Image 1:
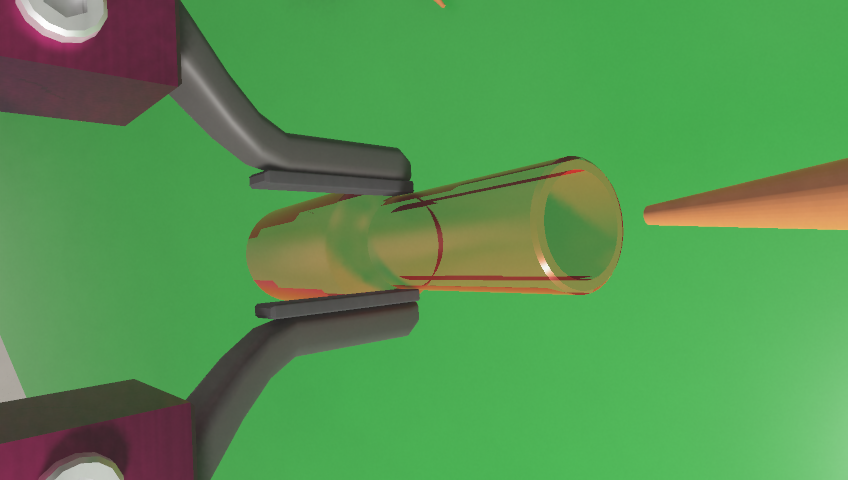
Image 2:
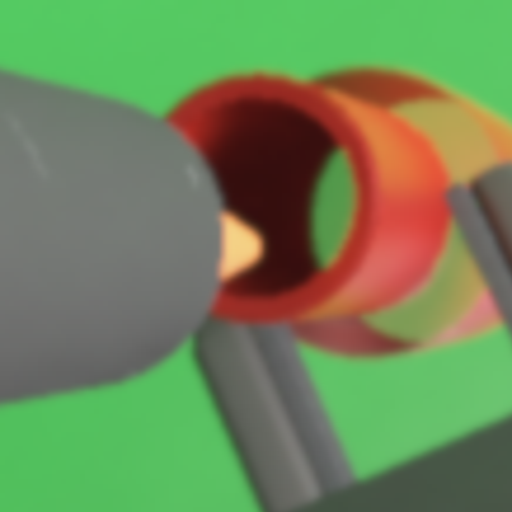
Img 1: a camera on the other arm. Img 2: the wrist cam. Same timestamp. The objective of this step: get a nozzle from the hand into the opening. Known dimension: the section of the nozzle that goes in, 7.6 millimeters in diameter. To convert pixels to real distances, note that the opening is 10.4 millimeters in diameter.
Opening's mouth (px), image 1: (582, 224)
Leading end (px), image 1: (649, 215)
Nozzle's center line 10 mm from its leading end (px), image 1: (796, 199)
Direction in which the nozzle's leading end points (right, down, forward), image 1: [-0.57, 0.06, 0.82]
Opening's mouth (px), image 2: (253, 198)
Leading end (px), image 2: (243, 247)
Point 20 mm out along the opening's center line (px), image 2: (164, 186)
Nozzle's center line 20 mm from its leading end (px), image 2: (144, 243)
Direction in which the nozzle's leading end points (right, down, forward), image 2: [0.28, 0.01, 0.96]
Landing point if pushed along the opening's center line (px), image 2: (276, 248)
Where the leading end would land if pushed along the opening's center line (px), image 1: (562, 224)
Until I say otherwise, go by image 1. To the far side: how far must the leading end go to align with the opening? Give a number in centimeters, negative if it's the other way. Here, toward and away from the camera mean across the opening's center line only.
0.29
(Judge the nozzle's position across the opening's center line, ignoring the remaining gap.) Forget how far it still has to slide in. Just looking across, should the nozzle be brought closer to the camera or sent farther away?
farther away
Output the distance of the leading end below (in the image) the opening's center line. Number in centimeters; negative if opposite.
-0.02
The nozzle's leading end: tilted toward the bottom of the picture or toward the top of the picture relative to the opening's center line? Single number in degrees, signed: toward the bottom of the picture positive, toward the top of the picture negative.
0.0
